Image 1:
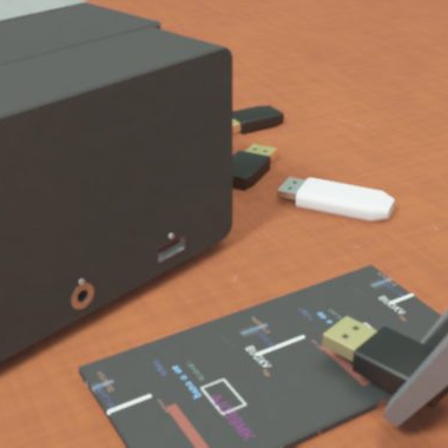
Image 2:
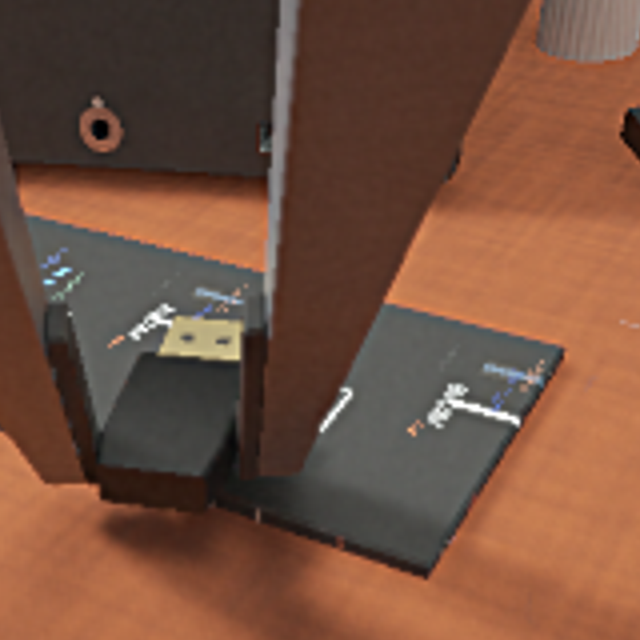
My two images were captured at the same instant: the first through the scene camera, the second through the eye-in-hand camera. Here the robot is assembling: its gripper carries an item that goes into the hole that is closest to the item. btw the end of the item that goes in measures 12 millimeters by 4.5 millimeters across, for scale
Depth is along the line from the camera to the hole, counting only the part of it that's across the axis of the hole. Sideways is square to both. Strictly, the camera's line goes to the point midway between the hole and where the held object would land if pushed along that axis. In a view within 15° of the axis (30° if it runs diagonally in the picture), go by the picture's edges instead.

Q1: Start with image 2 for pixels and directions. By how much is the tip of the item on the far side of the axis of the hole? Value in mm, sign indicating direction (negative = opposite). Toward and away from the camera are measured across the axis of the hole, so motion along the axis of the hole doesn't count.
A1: 0
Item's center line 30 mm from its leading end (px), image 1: x=422, y=375
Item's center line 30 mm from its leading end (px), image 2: x=165, y=454
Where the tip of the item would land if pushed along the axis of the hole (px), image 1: x=171, y=249
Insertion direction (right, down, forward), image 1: [-0.76, -0.29, 0.59]
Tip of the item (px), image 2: x=214, y=332
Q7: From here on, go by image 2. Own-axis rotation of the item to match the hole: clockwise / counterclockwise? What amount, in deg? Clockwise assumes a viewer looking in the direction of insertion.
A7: 0°
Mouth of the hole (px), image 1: x=171, y=249
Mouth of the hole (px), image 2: x=291, y=139
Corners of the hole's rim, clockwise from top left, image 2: x=259, y=125, x=324, y=128, x=323, y=154, x=259, y=150
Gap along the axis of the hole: 69 mm
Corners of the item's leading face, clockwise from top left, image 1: x=322, y=333, x=346, y=315, x=345, y=327, x=321, y=346
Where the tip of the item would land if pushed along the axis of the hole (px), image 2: x=292, y=140
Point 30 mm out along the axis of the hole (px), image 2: x=262, y=211
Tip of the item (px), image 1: x=334, y=330
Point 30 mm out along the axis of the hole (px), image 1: x=235, y=281
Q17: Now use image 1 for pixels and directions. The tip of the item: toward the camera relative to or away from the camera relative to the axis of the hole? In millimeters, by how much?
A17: 0 mm
